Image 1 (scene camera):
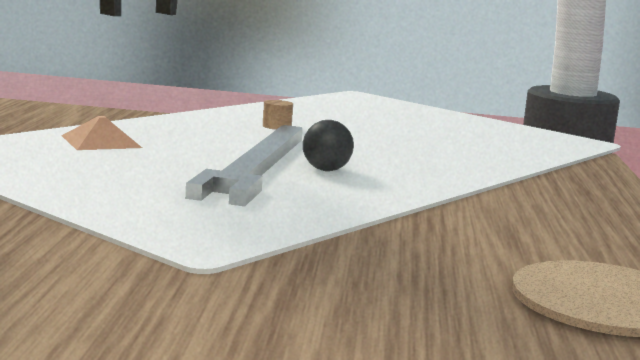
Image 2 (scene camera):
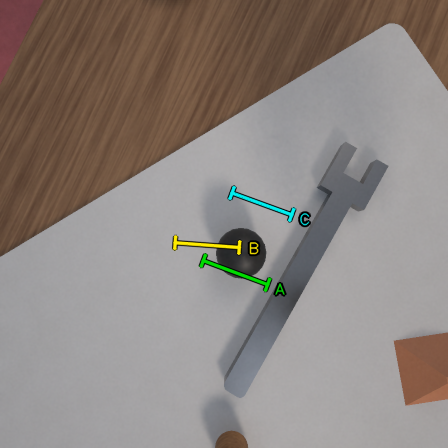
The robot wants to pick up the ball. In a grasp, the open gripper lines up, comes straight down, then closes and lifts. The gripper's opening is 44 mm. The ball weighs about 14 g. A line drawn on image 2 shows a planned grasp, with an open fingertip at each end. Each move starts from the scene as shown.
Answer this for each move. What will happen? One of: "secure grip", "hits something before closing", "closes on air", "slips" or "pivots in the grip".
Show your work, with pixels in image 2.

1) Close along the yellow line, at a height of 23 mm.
Open fingertips: [175, 242] and [239, 247]
Way in: a finger hits the ball at [243, 256].
Answer: hits something before closing

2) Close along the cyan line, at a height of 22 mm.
Open fingertips: [232, 192] and [291, 214]
Way in: clear.
Between the pads: nothing. They close 12 mm to the side of it.
Answer: closes on air
